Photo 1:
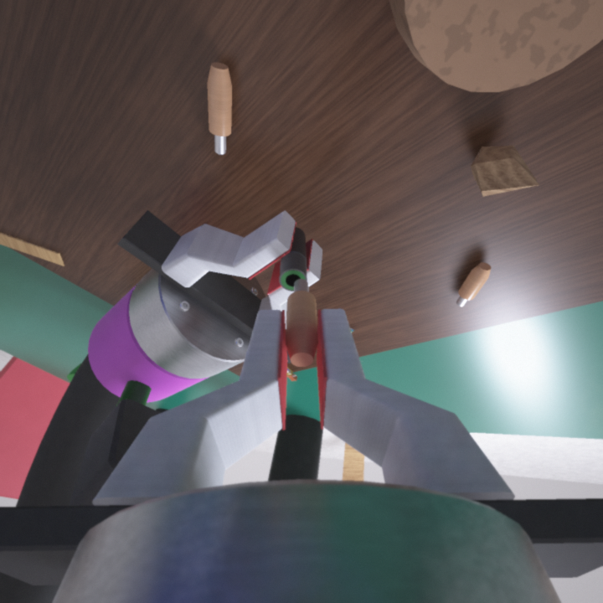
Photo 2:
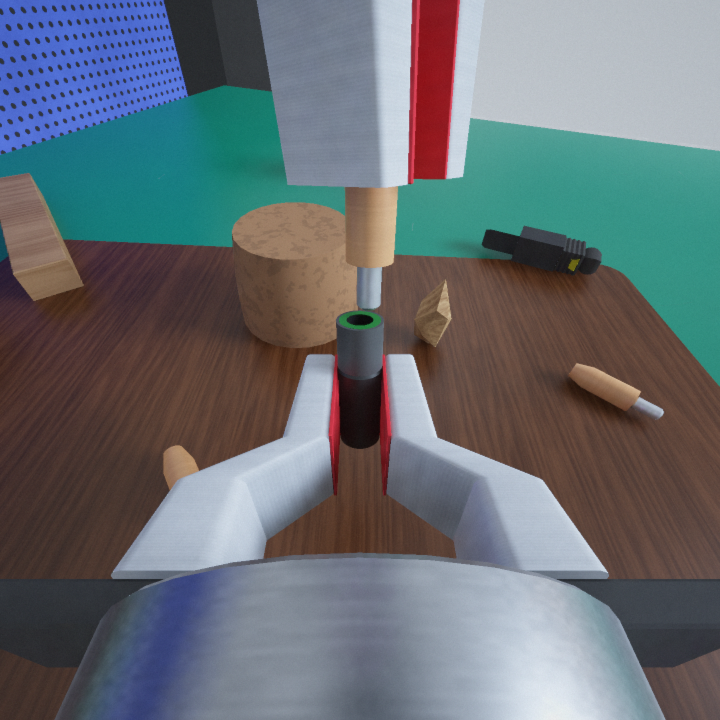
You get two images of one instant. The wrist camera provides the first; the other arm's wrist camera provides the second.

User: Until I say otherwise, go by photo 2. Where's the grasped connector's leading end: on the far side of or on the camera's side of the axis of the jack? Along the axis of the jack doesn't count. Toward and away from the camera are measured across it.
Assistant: Far side
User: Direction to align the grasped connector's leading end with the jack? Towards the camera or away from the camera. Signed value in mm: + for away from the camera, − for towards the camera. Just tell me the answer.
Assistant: -2.5
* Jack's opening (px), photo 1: [293, 280]
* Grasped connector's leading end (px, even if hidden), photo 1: [301, 283]
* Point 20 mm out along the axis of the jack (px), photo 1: [292, 314]
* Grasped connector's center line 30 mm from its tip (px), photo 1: [301, 341]
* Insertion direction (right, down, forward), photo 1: [-0.01, -0.64, 0.77]
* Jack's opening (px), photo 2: [359, 319]
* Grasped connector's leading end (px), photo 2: [368, 307]
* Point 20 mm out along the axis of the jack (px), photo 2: [359, 229]
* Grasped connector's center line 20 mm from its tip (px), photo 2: [370, 216]
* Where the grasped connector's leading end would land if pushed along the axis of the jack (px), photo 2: [368, 315]
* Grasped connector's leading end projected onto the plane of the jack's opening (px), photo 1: [301, 280]
